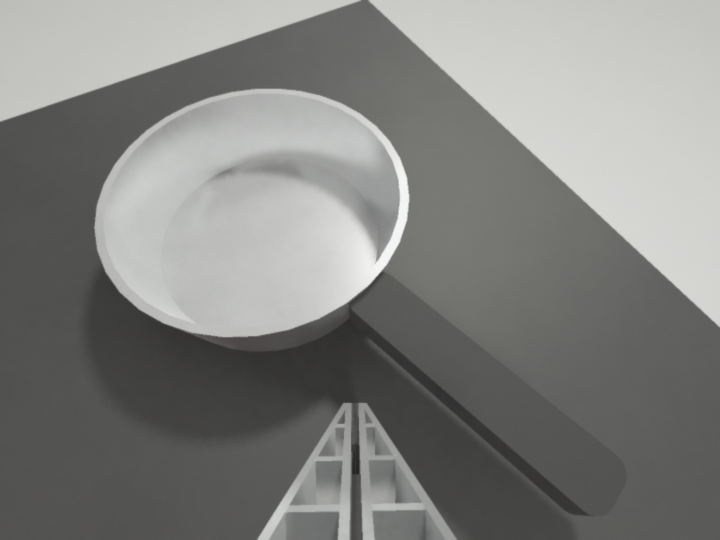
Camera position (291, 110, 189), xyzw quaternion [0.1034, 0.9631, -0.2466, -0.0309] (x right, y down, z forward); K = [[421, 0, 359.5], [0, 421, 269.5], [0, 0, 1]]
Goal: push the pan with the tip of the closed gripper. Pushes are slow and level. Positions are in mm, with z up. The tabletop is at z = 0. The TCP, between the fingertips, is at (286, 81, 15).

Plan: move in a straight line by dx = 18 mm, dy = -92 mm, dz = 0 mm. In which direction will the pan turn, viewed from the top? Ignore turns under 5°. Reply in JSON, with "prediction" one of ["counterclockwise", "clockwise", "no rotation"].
{"prediction": "no rotation"}

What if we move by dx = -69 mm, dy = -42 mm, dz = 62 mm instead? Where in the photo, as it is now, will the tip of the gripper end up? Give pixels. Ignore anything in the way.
(530, 206)
